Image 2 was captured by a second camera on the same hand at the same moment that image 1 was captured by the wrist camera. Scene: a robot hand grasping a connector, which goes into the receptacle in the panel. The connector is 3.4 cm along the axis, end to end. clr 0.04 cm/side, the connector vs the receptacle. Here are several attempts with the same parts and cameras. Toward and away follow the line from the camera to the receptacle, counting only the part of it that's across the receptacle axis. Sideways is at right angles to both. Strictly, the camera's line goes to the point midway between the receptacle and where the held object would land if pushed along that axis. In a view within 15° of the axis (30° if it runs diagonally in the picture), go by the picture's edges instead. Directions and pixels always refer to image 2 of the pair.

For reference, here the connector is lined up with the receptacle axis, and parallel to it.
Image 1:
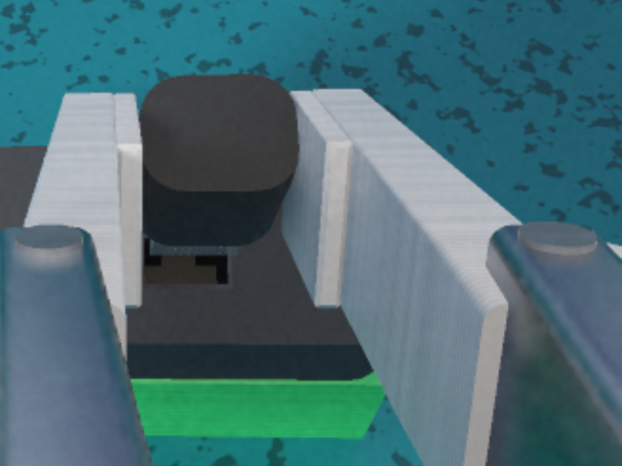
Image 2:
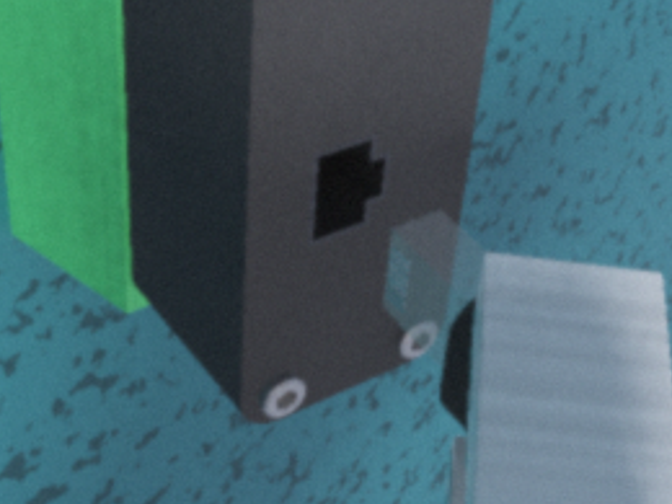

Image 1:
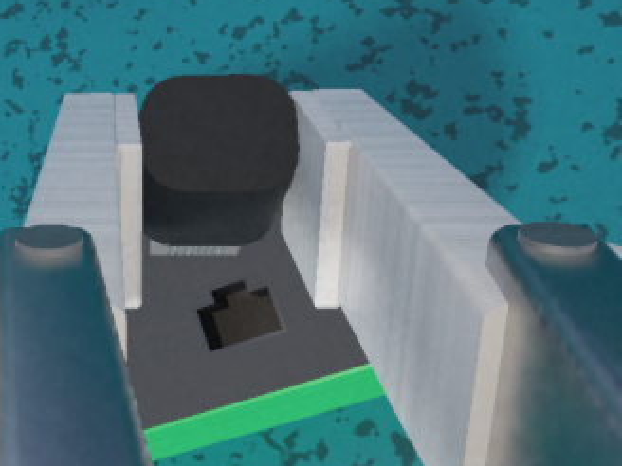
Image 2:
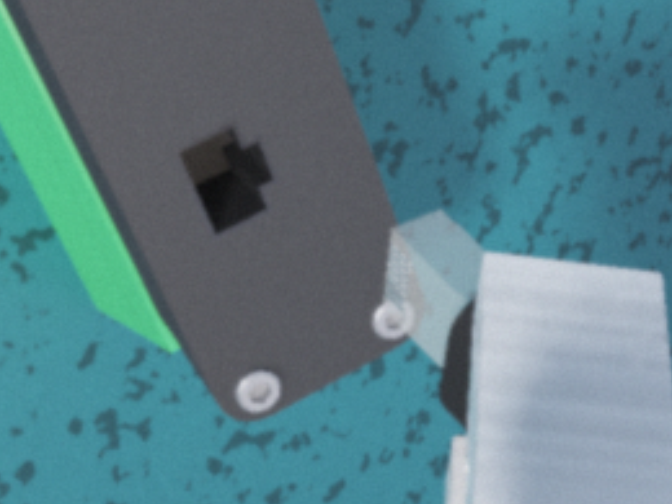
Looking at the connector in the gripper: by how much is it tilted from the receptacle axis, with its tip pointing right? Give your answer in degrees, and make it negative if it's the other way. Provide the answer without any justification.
-12

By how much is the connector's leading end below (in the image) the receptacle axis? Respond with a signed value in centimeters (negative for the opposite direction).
-0.08
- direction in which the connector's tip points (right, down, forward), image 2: [-0.63, -0.58, 0.52]
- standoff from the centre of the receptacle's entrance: 3.19 cm

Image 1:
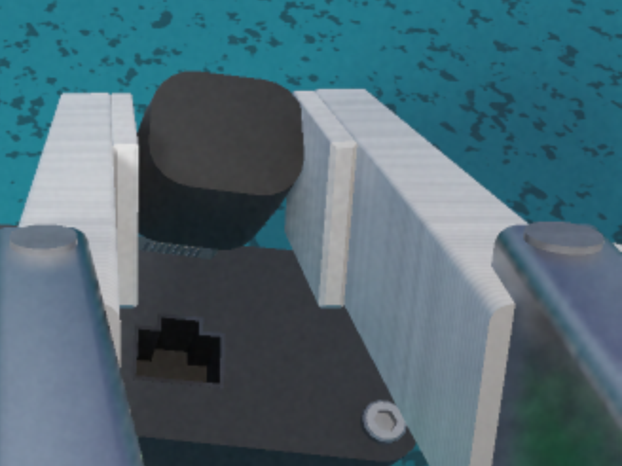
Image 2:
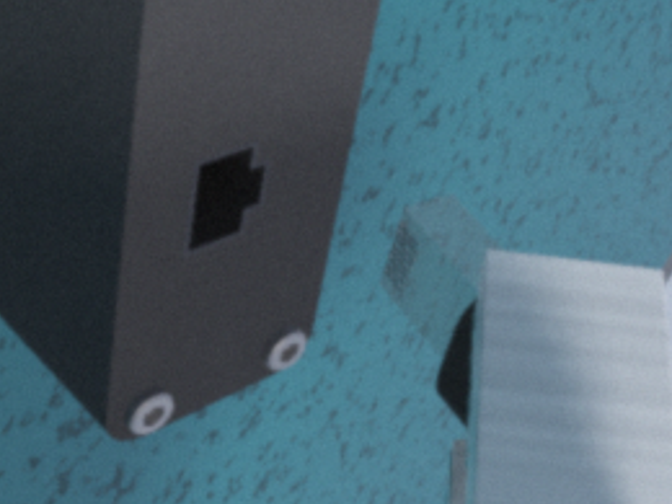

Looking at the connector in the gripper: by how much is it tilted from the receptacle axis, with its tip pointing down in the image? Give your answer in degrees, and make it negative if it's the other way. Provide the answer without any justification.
-7

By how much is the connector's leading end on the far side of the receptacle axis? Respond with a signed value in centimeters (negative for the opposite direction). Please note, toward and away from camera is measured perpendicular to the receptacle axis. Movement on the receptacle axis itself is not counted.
0.49
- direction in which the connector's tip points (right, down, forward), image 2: [-0.60, -0.66, 0.44]
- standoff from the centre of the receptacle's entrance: 1.89 cm
